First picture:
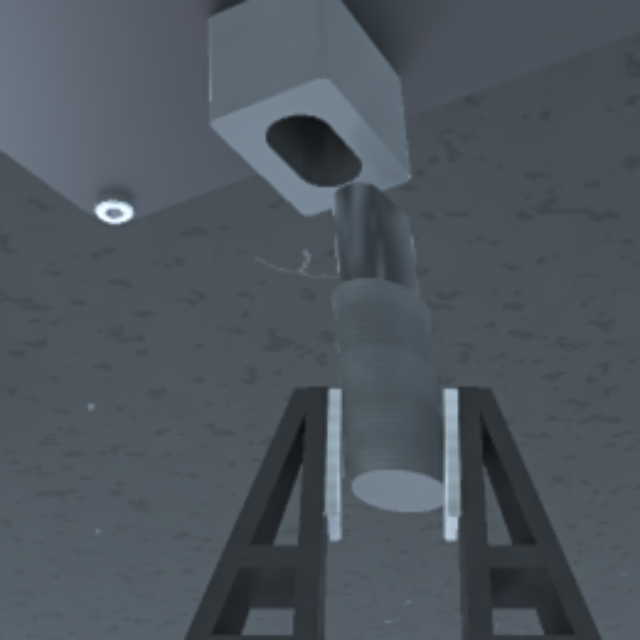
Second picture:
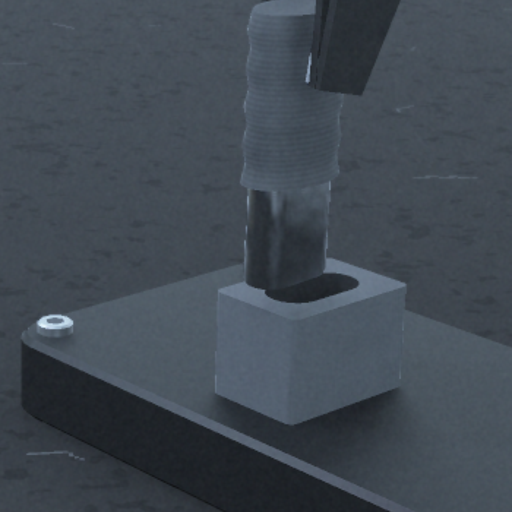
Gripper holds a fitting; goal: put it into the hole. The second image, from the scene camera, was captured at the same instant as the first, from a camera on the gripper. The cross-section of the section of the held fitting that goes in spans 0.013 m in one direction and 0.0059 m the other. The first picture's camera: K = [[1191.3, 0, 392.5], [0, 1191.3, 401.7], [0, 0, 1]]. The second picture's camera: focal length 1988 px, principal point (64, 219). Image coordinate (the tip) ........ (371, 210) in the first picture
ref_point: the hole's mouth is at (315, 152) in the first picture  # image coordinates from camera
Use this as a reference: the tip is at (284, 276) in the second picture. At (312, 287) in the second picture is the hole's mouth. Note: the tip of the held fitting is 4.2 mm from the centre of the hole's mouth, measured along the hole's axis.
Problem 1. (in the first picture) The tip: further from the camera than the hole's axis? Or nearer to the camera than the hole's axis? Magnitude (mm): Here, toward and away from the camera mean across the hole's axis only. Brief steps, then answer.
The first picture: tip at (371, 210), hole at (315, 152)
The second picture: tip at (284, 276), hole at (312, 287)
Let g be the gap along the axis, d the offset away from the first picture's camera, and s the offset to the right in the first picture
s ≈ 6.1 mm
In the first picture it looks 7.1 mm out along the axis: 0.8 g + 0.59 d - 0.02 s = 7.1
In the second picture it looks -3.7 mm across the axis (right is positive): -0.93 d + 0.38 s = -3.7
Solving: g = 4.3 mm, d = 6.5 mm
Answer: further, 6.5 mm
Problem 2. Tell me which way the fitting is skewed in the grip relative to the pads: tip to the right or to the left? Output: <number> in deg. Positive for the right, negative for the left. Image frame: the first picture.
-5
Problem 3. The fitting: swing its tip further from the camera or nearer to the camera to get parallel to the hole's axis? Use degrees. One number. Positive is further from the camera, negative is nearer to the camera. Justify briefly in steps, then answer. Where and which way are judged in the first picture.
Tip at (371, 210)
30 mm back along its center line: (396, 441)
If it were straight, that would be at (393, 443)
The difference has a component of 1.2 px nearer to the camera
At about 3.55 px/mm, that's 1.2 / 3.55 = 0.3 mm
Its tail end leans asin(0.3 / 30) = 1° that way, so its tip points further from the camera
Answer: -1
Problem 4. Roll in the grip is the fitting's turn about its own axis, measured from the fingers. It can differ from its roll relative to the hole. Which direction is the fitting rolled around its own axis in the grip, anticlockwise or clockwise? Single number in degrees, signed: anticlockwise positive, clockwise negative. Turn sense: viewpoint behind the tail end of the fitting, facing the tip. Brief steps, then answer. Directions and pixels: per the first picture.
Across its tip, its midline runs from (351, 218) to (392, 201)
Square in the fingers, that would run from (348, 212) to (395, 208)
So it's rolled about 29° anticlockwise
Answer: 29
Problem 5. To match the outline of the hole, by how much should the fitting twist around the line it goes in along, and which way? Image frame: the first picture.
Clockwise, 4°.
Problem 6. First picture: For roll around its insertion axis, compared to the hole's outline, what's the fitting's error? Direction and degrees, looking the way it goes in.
Counterclockwise 4°
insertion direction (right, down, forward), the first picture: [-0.08, -0.91, 0.41]
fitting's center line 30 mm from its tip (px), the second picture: (297, 51)
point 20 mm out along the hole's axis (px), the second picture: (318, 143)
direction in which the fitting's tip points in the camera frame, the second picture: [-0.02, 0.95, 0.31]
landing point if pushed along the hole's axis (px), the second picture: (283, 306)
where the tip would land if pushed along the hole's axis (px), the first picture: (369, 181)
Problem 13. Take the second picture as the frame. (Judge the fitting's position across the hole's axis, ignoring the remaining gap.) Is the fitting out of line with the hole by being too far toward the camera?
Yes
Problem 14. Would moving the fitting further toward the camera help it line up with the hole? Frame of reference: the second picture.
No
